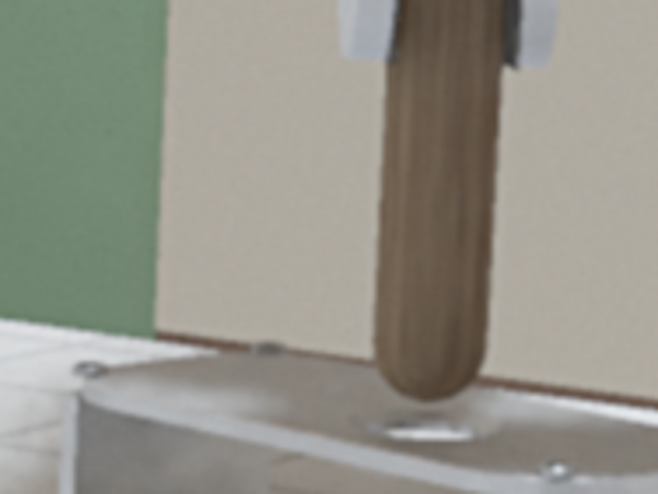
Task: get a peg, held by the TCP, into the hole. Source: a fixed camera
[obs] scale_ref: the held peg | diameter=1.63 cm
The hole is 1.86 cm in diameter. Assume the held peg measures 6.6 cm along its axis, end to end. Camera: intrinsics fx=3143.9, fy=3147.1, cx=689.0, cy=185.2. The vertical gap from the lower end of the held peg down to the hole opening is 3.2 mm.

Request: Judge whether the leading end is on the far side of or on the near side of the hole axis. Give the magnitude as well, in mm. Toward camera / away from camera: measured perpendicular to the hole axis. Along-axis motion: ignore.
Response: Can't tell exactly from this view: somewhere between 8 mm to the near side and 4 mm to the far side. I'd look again from closer, or from another side.
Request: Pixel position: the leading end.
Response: [427, 400]
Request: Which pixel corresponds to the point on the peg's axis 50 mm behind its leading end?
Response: [445, 43]
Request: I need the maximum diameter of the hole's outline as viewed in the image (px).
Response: 132 px
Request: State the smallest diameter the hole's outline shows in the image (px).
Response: 24 px
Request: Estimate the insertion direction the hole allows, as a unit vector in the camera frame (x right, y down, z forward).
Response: [-0.06, 0.99, 0.10]
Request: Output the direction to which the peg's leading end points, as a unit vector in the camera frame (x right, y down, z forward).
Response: [-0.06, 0.99, 0.10]
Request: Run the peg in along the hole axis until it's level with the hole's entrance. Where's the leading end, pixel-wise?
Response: [425, 423]
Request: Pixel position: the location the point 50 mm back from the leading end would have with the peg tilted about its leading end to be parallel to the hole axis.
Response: [445, 43]
